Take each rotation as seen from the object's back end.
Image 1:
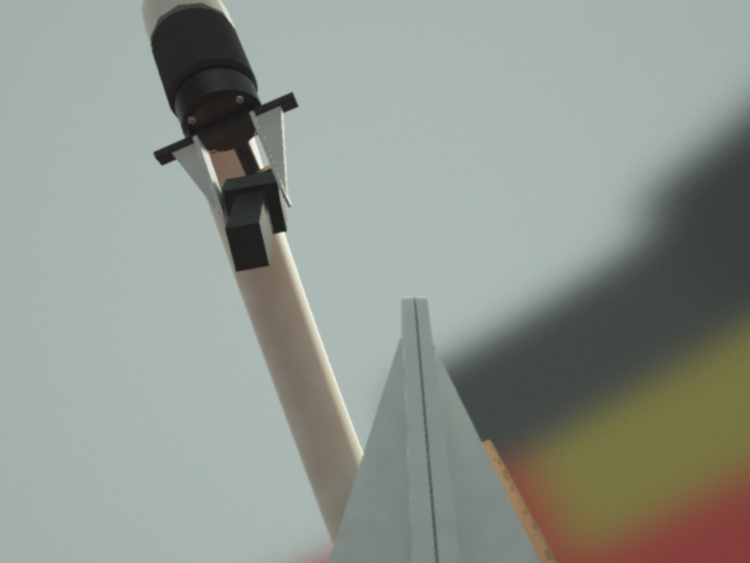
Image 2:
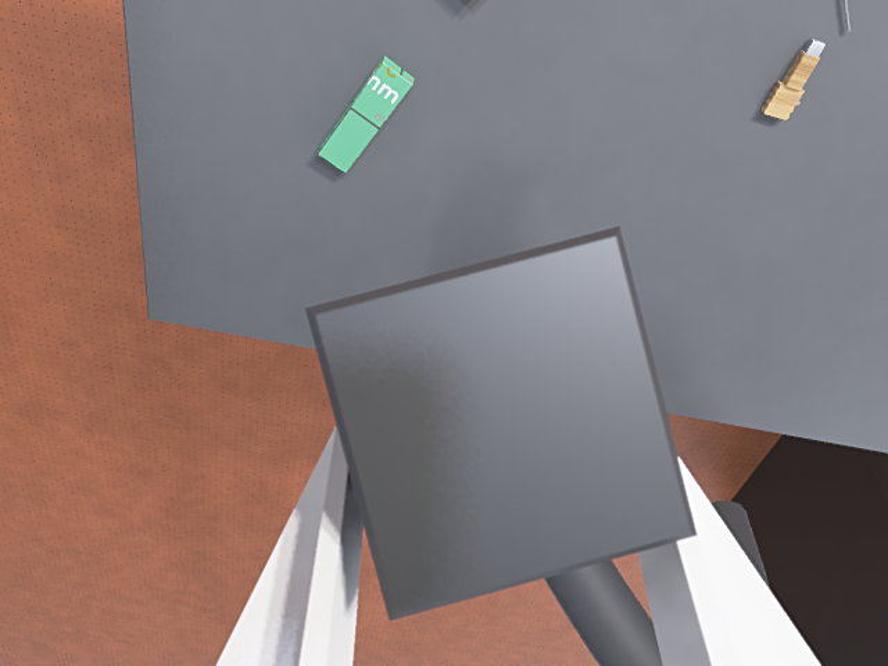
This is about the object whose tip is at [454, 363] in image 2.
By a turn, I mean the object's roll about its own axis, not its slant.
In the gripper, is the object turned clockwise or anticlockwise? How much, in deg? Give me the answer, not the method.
anticlockwise, 13°
